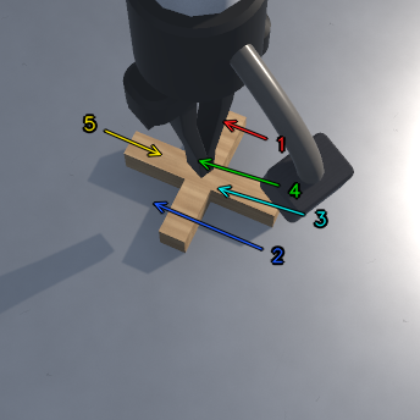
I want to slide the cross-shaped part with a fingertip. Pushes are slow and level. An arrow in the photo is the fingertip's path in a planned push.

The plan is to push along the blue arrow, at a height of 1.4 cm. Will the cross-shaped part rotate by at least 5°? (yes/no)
yes
